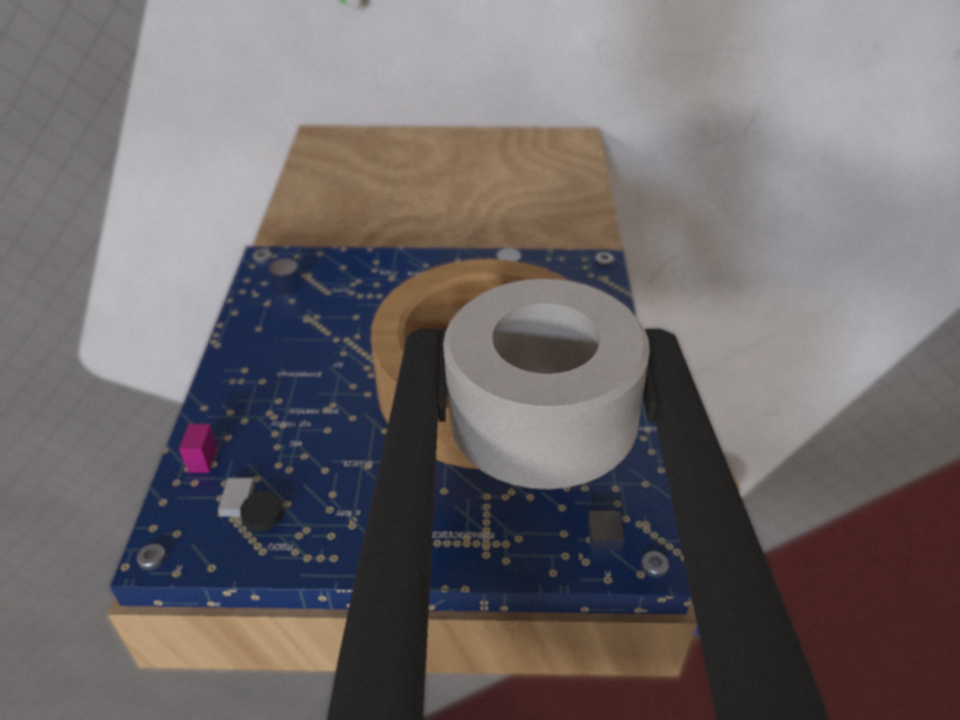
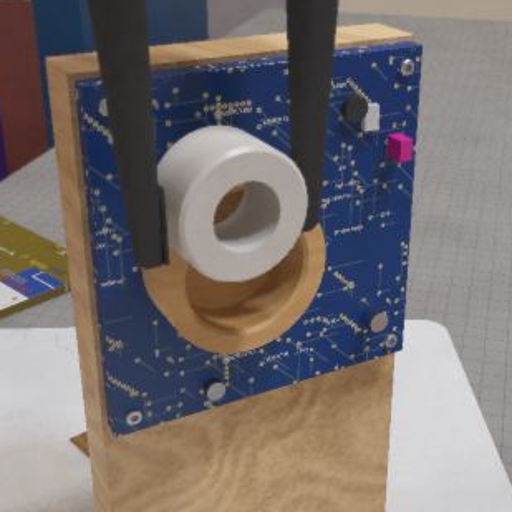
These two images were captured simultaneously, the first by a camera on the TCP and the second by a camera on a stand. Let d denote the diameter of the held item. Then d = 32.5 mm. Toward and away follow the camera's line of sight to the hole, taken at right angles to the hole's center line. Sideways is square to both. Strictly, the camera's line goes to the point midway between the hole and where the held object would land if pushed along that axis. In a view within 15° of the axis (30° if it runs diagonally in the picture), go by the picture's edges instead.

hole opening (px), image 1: (488, 327)
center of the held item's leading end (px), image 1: (543, 414)
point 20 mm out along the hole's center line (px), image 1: (489, 242)
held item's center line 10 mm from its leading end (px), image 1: (544, 372)
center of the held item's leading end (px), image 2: (212, 191)
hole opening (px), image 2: (248, 273)
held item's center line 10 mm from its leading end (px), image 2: (231, 205)
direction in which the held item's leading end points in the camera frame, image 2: [-0.52, -0.37, 0.77]
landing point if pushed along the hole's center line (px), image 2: (210, 190)
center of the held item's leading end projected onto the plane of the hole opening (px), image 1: (542, 419)

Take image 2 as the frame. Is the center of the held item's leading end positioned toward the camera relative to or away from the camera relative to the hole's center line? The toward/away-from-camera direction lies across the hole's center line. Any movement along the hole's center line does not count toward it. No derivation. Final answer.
toward

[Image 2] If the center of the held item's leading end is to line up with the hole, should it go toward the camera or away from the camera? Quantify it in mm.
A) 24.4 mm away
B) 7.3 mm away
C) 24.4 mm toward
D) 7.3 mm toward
A
